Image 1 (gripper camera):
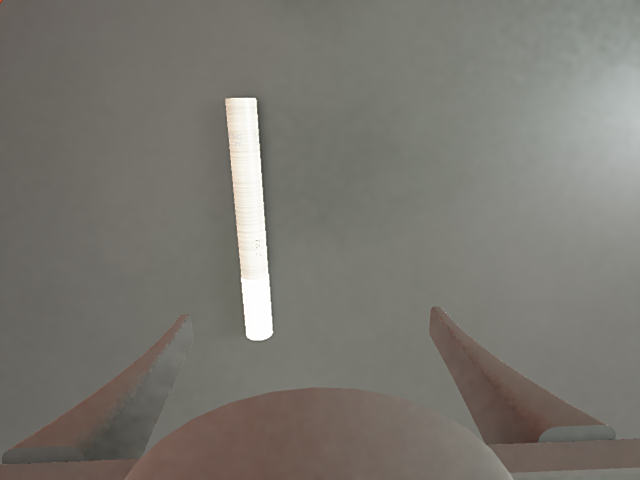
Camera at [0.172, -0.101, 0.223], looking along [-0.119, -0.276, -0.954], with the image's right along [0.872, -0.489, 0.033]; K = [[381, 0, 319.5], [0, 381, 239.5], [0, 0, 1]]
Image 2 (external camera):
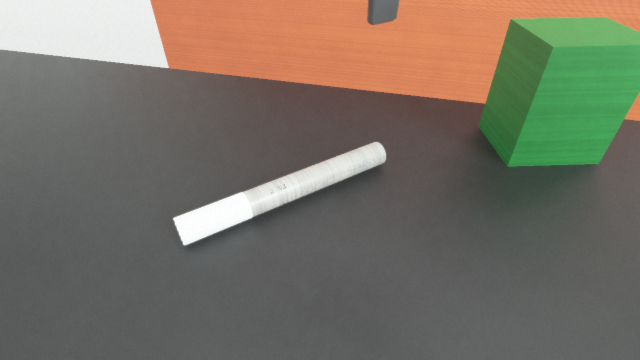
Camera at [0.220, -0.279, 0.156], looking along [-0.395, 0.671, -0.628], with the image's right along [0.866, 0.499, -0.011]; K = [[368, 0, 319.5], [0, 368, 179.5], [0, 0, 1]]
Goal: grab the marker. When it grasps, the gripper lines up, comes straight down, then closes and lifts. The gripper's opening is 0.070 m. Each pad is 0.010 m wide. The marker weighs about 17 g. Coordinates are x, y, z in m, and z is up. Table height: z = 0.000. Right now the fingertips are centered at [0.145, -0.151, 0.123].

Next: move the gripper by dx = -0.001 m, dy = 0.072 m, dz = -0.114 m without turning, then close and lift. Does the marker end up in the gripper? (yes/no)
yes
